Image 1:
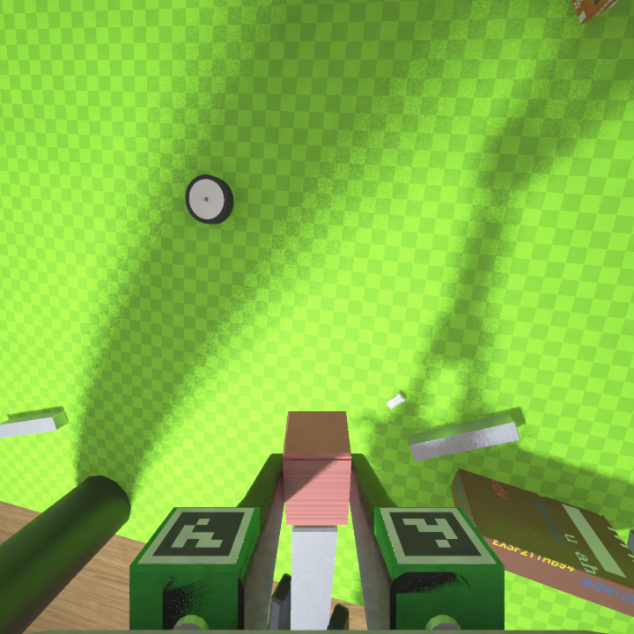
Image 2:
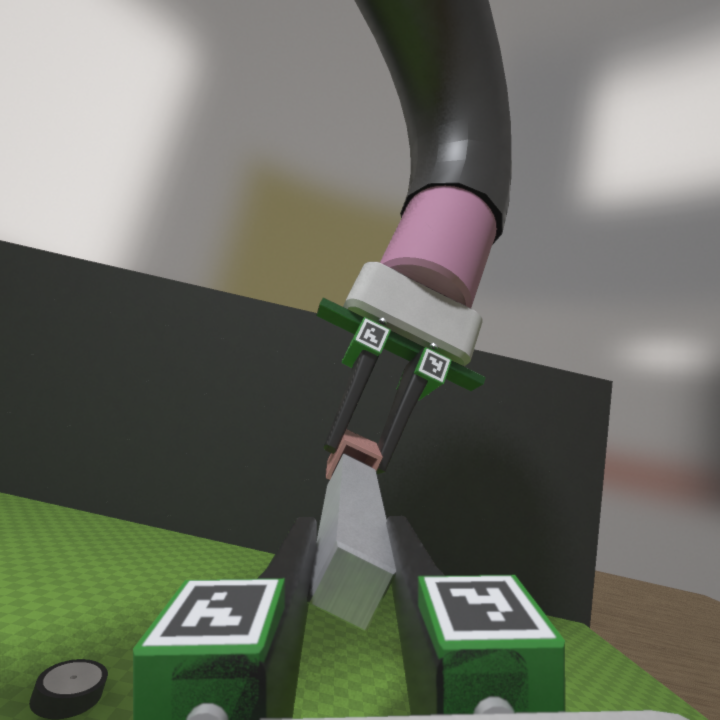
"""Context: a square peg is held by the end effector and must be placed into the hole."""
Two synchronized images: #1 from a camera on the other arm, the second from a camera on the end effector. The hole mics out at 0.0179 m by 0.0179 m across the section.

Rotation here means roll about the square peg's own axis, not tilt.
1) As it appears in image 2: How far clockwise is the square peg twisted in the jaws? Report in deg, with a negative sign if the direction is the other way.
27.1
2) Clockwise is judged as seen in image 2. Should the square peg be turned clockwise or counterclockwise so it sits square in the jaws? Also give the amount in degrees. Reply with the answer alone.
counterclockwise, 27.1 degrees
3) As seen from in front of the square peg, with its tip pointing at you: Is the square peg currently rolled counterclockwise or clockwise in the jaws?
counterclockwise
